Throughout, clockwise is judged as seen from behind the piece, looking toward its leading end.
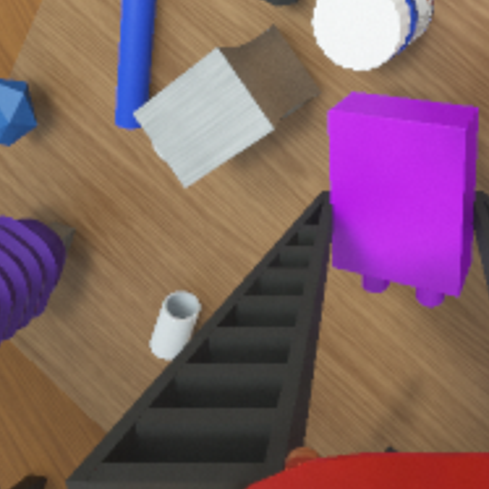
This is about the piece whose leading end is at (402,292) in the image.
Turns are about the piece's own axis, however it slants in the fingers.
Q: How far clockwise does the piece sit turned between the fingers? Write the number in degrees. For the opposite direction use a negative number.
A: 20.1

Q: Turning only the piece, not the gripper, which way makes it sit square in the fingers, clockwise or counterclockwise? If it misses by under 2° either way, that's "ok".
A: Counterclockwise
